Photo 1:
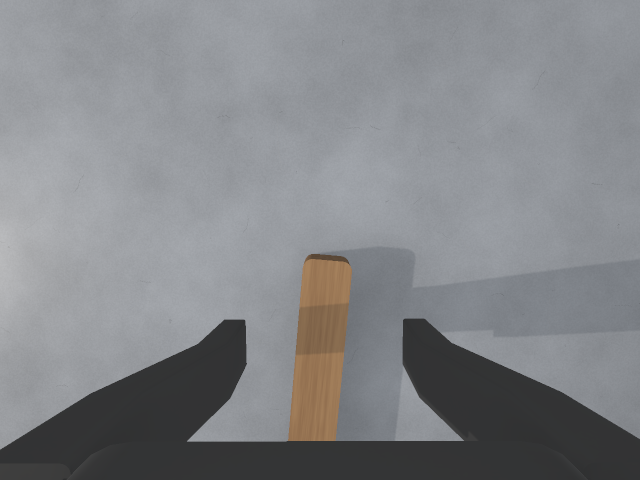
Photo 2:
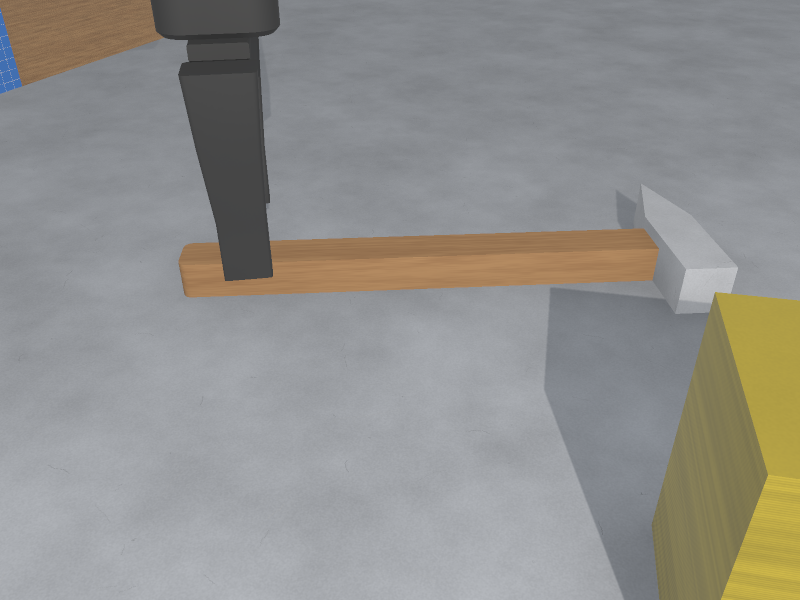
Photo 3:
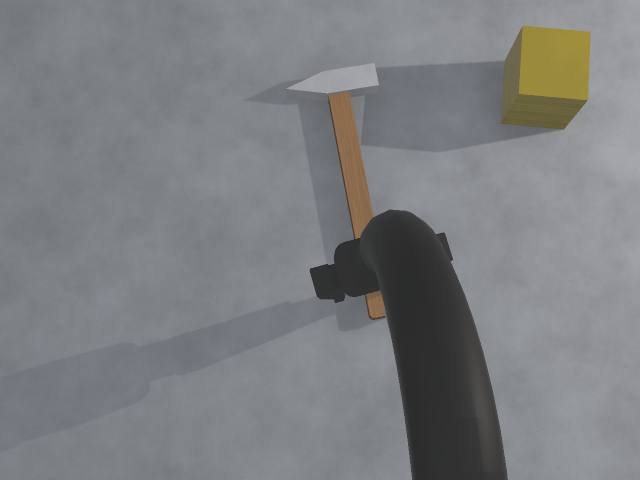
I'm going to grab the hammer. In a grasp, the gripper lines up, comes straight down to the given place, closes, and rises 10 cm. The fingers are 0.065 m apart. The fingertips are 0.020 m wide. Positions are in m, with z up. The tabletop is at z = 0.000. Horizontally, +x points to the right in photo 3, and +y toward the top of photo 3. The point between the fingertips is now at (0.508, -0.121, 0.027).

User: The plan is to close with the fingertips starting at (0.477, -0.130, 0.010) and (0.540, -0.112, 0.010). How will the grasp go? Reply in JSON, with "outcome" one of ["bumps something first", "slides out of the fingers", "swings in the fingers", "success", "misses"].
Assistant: {"outcome": "swings in the fingers"}
